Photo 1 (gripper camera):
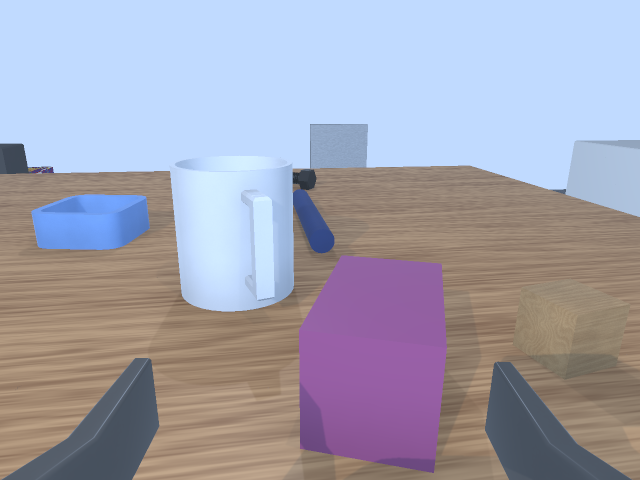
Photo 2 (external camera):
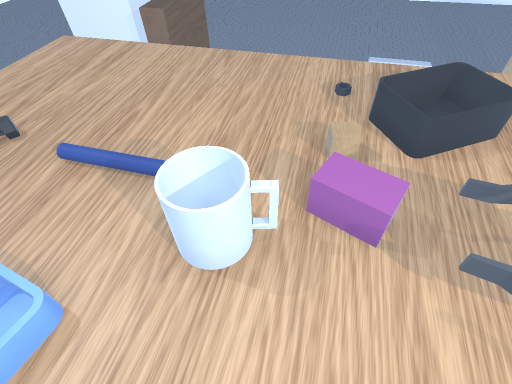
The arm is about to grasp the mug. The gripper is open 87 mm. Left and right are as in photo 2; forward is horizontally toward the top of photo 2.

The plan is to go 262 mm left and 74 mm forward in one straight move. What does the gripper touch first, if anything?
The block
